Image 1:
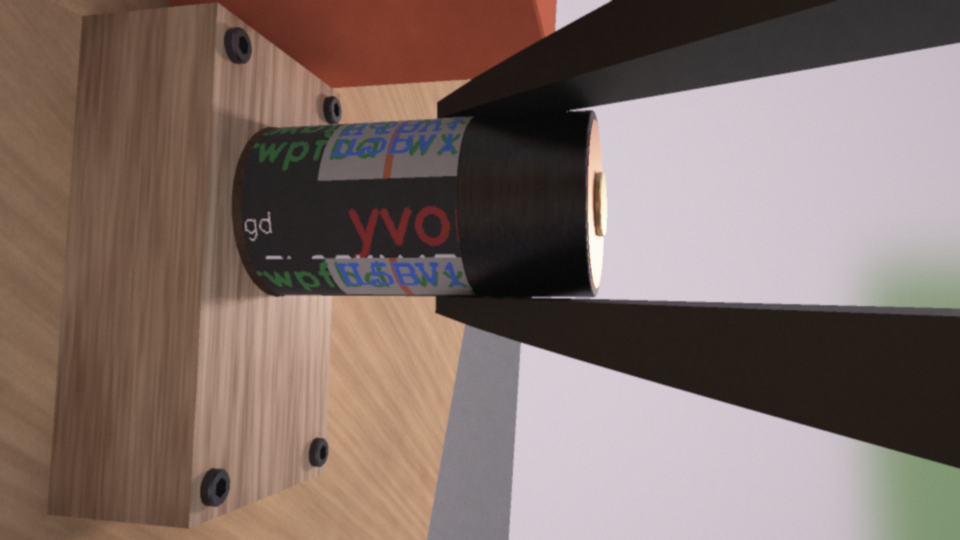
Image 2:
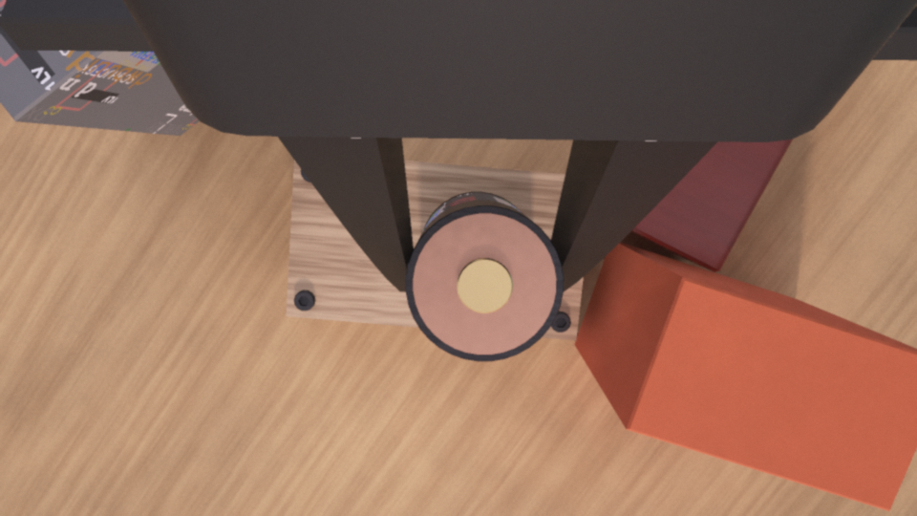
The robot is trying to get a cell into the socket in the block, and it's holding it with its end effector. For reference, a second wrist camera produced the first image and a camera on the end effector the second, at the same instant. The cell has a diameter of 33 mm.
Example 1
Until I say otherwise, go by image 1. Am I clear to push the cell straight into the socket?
Yes. It's lined up and straight, so push it straight in.
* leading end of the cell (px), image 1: [285, 212]
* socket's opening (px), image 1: [279, 212]
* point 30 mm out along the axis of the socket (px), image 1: [423, 209]
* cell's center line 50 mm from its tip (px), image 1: [535, 206]
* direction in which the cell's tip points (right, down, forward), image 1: [-0.97, 0.00, 0.24]
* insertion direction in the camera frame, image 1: [-0.97, 0.00, 0.24]
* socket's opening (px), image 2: [476, 248]
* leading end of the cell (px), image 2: [477, 248]
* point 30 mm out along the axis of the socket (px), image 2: [479, 263]
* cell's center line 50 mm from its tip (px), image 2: [482, 276]
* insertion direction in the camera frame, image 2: [0.00, -0.14, 0.99]
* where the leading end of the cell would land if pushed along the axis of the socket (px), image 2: [476, 248]
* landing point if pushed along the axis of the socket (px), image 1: [279, 212]
